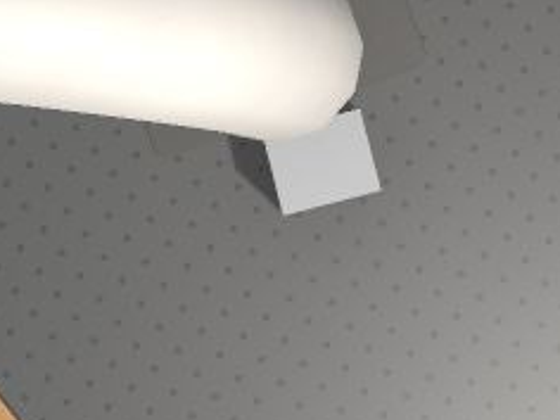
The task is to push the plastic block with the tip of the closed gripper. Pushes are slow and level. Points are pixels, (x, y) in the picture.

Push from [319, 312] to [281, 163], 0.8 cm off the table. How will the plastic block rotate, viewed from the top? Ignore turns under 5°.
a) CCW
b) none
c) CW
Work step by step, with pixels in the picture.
In the picture, it goes mostly up.
The center of mass is at [321, 163].
The push's line passes left of the center of mass.
Pushing up, left of the center of mass, turns it clockwise.
Answer: c
